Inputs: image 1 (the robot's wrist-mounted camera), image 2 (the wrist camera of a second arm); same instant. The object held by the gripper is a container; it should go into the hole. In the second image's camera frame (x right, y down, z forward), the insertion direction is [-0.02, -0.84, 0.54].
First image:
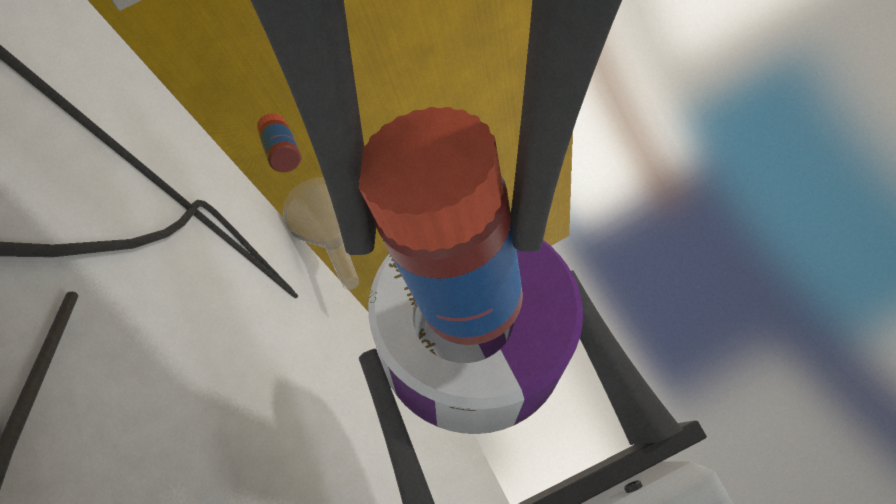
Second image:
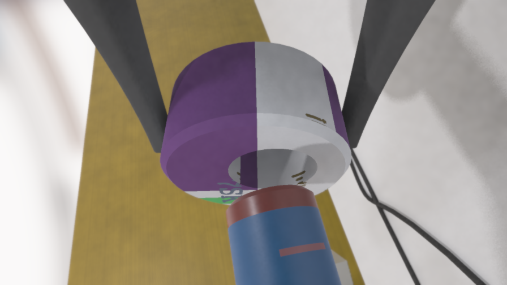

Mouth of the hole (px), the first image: [463, 314]
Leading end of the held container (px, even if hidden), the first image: [472, 300]
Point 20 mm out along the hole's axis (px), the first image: [464, 283]
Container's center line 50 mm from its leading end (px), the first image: [436, 191]
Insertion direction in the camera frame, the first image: [0.00, 0.55, 0.84]
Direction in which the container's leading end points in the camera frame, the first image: [0.19, 0.54, 0.82]
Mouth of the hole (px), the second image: [272, 171]
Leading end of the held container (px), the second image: [268, 199]
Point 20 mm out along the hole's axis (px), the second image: [275, 227]
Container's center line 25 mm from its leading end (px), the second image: [287, 281]
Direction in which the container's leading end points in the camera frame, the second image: [-0.19, -0.87, 0.46]
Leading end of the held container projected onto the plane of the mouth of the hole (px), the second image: [267, 169]
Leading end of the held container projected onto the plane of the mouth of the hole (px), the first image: [471, 316]
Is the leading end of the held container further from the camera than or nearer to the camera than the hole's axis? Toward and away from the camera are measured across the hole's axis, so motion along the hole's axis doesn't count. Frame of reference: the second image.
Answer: Nearer
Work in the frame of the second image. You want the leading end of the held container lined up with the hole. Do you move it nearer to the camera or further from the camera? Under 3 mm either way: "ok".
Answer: ok
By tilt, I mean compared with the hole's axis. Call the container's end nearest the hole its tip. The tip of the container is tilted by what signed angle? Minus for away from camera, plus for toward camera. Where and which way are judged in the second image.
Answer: +5°
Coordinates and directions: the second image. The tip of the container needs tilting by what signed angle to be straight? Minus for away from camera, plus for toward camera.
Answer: -5°
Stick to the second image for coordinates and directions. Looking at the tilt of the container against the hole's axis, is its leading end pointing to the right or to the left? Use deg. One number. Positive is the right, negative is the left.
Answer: -10
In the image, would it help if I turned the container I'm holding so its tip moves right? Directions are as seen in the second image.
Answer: Yes
